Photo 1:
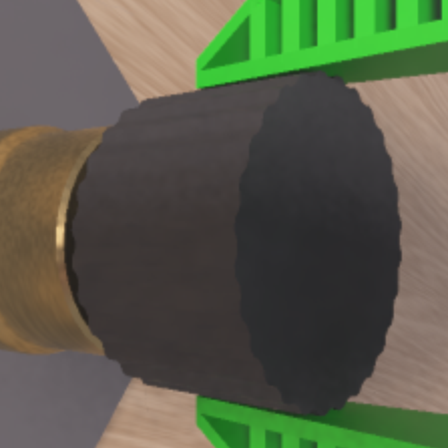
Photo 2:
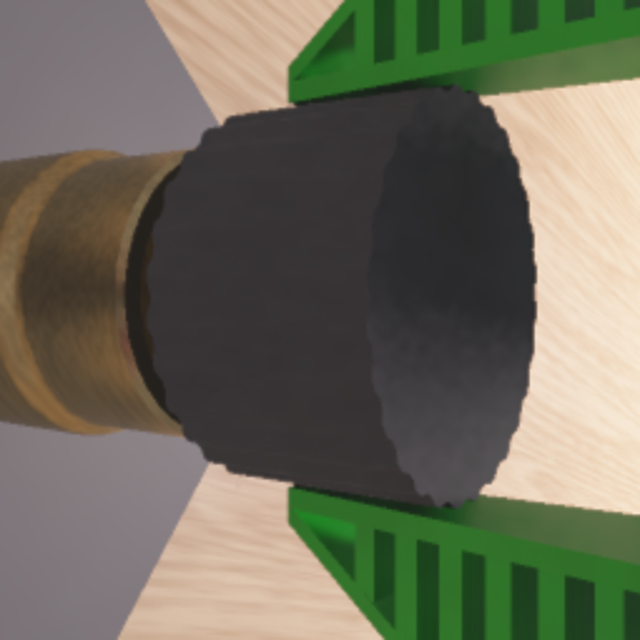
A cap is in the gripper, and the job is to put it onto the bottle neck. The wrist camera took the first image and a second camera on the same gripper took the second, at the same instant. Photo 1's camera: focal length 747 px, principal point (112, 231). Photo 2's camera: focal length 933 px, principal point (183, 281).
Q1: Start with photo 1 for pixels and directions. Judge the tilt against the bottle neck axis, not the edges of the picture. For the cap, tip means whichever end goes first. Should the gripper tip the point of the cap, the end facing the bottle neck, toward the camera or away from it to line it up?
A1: Toward the camera
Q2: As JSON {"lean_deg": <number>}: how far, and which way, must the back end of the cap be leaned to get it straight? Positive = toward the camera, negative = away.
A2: {"lean_deg": -2}
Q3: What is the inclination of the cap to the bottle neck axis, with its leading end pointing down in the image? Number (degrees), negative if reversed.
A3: 0
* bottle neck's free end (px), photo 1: (143, 241)
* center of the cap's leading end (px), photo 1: (176, 241)
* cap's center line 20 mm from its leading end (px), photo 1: (302, 242)
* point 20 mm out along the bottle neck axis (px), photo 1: (263, 242)
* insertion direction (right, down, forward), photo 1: [-0.75, 0.00, 0.66]
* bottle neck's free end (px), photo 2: (224, 293)
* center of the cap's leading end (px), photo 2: (265, 293)
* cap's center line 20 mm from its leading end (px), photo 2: (429, 295)
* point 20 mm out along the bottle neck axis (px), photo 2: (373, 295)
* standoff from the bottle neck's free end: 6.0 mm
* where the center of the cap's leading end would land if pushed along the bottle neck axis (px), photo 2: (223, 293)
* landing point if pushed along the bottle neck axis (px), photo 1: (143, 241)
